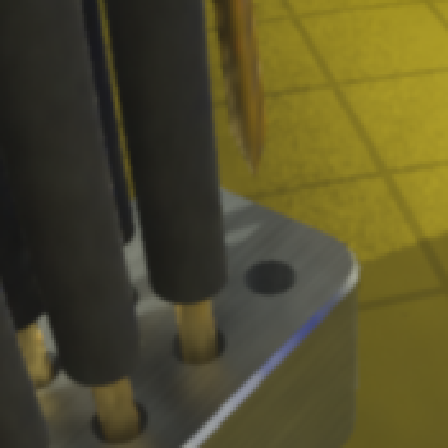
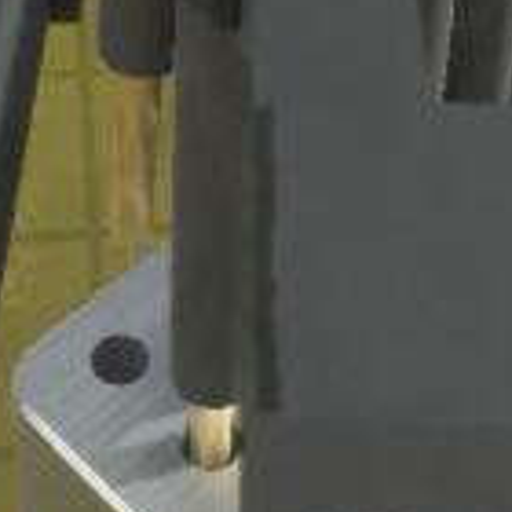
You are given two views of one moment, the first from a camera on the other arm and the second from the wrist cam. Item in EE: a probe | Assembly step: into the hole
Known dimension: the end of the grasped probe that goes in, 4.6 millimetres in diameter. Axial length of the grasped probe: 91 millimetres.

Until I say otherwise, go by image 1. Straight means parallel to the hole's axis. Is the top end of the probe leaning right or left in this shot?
Left.
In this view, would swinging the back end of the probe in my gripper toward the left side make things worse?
Yes
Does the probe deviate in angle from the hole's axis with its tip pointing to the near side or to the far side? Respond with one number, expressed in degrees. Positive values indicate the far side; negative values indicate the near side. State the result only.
-4
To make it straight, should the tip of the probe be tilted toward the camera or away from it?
The tip should be tilted 4° away from the camera.
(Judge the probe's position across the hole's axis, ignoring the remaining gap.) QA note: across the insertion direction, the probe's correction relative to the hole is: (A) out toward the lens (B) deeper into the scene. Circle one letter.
A
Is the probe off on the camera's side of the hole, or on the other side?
the other side
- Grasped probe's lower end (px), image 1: (255, 173)
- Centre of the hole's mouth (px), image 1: (270, 277)
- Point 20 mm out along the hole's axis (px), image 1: (263, 159)
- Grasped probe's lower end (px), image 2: (127, 265)
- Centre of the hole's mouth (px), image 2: (119, 359)
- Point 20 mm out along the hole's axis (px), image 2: (119, 239)
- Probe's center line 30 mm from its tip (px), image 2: (140, 78)
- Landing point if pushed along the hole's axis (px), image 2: (128, 367)
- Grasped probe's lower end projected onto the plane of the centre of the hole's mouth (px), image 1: (261, 273)
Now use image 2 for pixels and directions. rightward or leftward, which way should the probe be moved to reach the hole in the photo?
leftward
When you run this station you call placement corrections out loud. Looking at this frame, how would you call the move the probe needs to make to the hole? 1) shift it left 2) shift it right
1
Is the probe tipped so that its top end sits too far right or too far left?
right
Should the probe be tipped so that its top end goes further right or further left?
left
